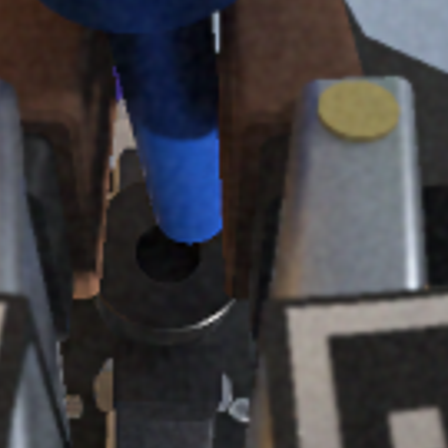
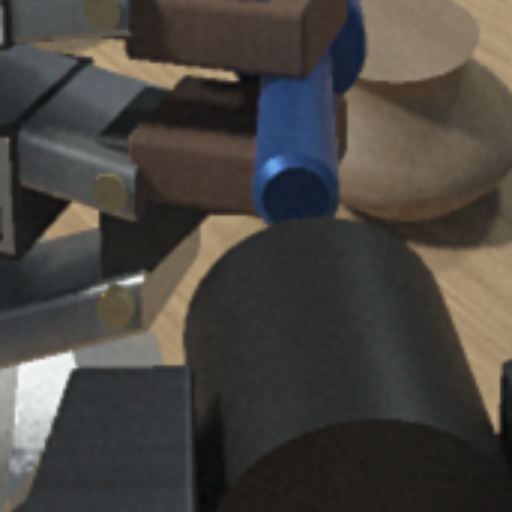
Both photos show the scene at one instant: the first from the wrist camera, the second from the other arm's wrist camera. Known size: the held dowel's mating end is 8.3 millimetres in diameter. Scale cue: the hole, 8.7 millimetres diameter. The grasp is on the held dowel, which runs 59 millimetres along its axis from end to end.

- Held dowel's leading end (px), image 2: (296, 199)
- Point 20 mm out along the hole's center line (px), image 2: (285, 200)
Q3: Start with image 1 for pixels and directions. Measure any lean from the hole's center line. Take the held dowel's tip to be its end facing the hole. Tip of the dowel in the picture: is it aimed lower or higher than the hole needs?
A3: lower
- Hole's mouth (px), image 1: (168, 252)
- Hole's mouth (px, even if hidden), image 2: (314, 331)
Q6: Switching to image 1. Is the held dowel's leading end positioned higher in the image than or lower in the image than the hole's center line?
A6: Higher
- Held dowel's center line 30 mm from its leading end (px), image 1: (167, 69)
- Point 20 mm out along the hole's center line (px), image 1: (175, 211)
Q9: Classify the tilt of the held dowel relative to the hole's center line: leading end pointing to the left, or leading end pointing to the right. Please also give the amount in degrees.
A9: Right, 8°
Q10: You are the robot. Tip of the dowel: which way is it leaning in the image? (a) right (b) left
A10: a
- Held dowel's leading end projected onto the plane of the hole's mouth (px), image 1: (183, 247)
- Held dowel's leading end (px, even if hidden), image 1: (191, 213)
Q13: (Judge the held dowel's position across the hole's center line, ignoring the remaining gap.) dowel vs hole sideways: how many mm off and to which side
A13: 1.9 mm, right
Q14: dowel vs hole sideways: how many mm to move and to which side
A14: 1.9 mm, left
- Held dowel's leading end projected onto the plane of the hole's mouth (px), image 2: (323, 310)
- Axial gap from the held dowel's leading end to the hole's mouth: 17.0 mm
